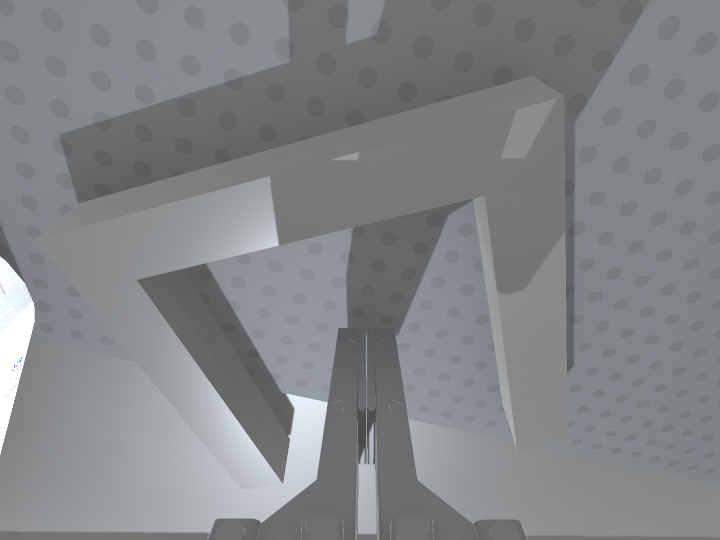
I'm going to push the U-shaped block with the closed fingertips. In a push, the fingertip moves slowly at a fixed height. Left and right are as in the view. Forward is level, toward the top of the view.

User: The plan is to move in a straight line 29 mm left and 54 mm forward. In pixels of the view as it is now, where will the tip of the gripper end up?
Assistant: (229, 170)

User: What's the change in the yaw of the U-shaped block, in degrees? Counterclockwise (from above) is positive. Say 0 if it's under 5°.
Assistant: 0

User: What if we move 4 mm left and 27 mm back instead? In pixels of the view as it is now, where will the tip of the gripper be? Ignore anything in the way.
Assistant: (353, 417)
